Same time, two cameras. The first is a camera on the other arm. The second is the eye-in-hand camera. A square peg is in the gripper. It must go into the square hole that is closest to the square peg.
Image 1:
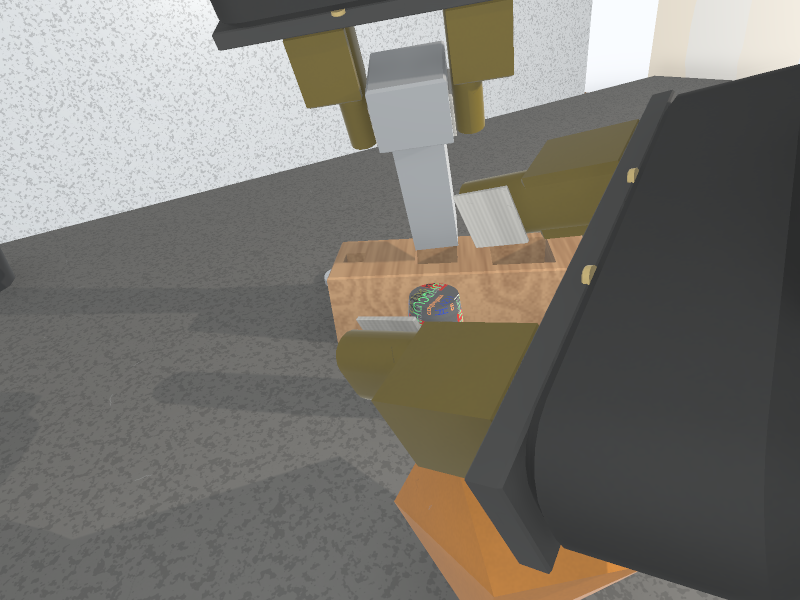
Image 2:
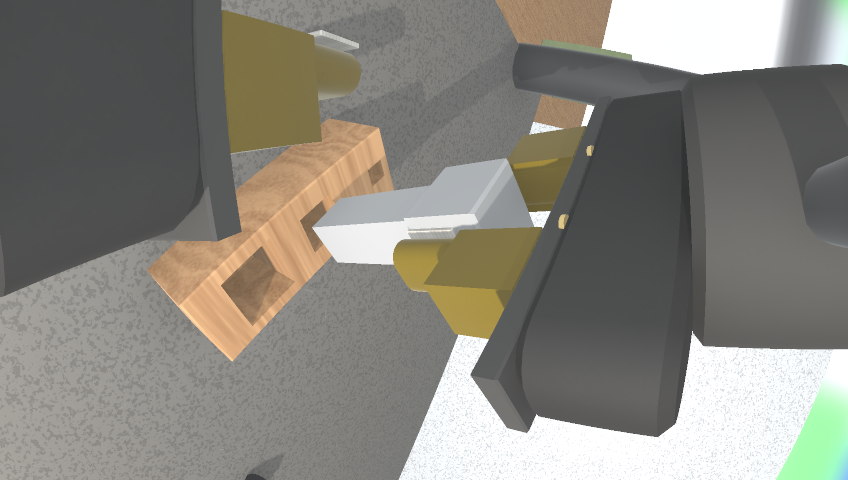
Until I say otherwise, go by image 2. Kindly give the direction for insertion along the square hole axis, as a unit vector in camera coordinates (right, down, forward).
[-0.82, -0.31, 0.48]

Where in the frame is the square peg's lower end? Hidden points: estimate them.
(338, 230)

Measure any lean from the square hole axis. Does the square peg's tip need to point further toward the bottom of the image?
No

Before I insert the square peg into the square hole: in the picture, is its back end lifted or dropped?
Lifted

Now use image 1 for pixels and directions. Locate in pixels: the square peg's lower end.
(436, 232)

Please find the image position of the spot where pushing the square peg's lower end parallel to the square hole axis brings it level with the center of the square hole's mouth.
(437, 254)

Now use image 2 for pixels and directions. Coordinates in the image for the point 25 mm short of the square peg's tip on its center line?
(374, 228)

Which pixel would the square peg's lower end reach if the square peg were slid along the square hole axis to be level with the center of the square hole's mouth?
(321, 222)

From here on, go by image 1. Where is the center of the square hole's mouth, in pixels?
(436, 254)

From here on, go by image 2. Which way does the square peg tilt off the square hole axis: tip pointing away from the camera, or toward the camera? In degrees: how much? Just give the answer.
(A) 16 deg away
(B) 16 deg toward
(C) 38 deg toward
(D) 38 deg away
A

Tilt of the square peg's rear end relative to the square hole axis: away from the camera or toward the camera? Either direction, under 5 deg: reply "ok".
Toward

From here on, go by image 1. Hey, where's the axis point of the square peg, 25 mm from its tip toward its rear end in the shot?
(429, 194)

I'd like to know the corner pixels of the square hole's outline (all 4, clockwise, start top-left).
(416, 246), (456, 244), (457, 262), (414, 264)

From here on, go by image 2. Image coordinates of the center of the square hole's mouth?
(322, 222)

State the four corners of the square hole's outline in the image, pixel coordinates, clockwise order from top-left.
(299, 220), (330, 192), (343, 224), (315, 252)
